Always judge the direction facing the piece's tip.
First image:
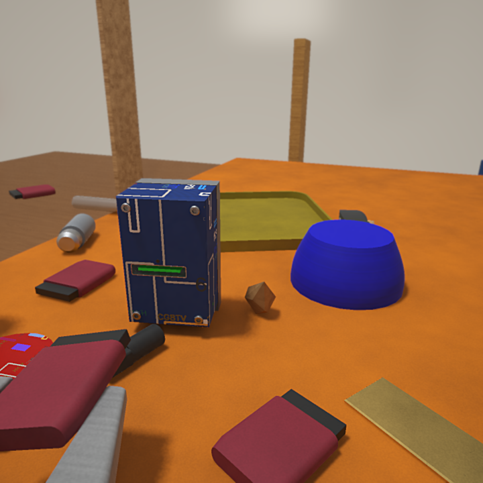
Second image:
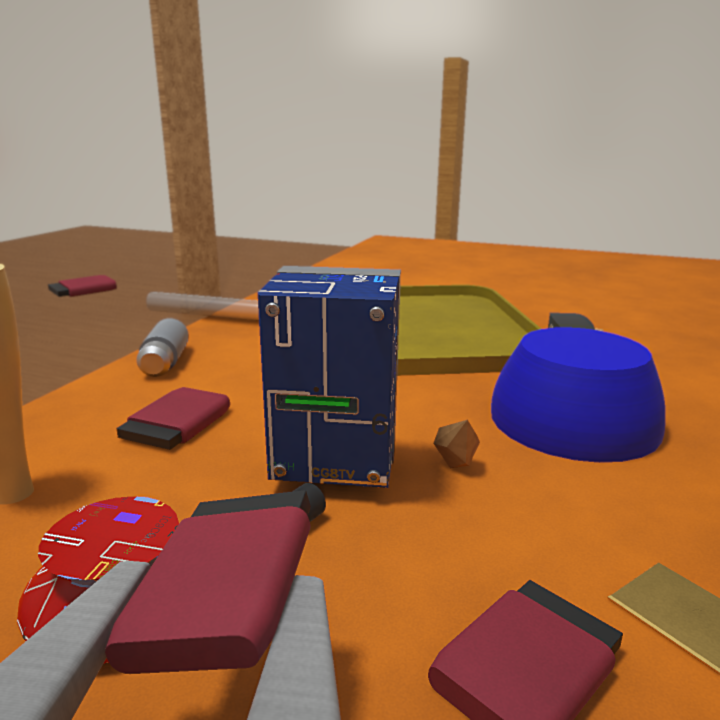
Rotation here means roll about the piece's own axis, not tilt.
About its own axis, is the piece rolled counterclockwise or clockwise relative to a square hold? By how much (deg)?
Clockwise, 13 degrees

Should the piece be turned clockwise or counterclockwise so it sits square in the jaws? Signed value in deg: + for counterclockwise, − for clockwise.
13
